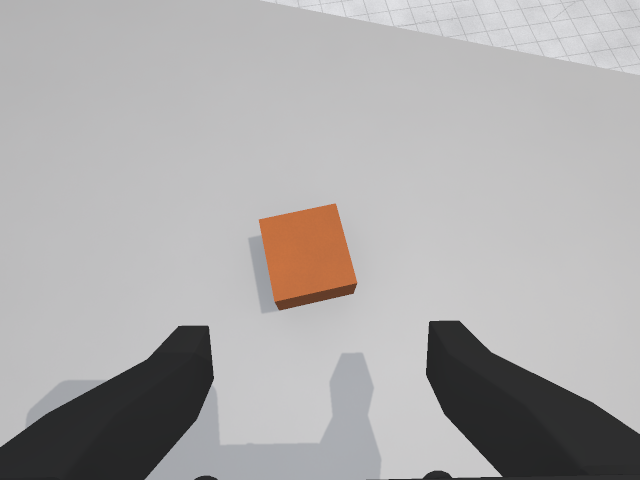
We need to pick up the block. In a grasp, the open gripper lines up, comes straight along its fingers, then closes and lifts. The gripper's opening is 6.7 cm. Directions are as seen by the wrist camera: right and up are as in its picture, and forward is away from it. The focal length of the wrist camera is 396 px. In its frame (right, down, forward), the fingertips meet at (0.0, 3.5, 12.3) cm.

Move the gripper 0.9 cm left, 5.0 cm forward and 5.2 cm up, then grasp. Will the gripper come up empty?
Yes
